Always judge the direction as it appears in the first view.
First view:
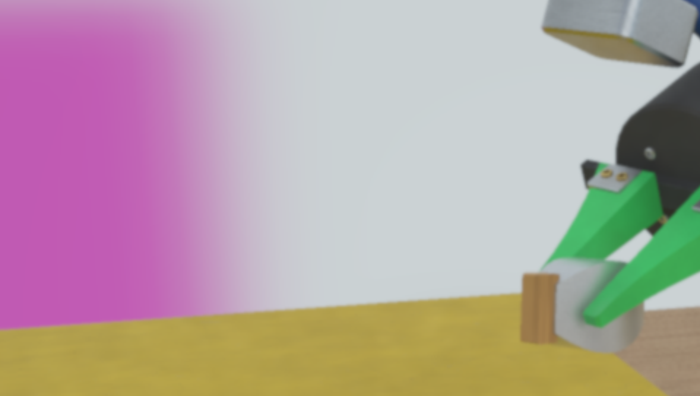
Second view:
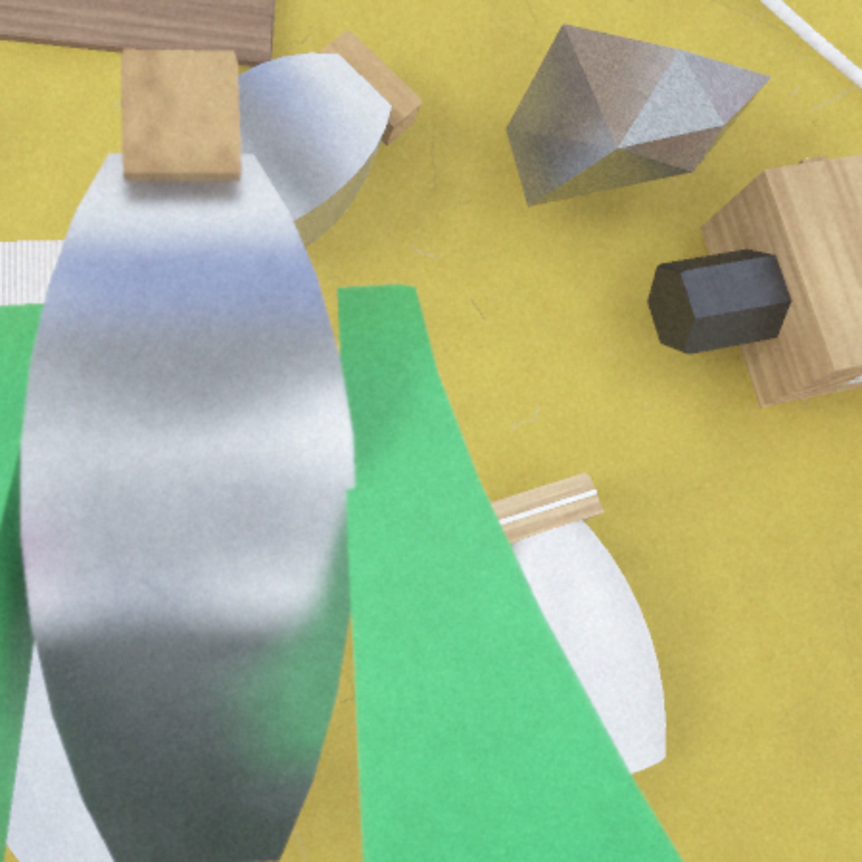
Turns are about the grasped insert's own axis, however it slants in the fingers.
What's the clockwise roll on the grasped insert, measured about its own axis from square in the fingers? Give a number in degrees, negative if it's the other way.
-9
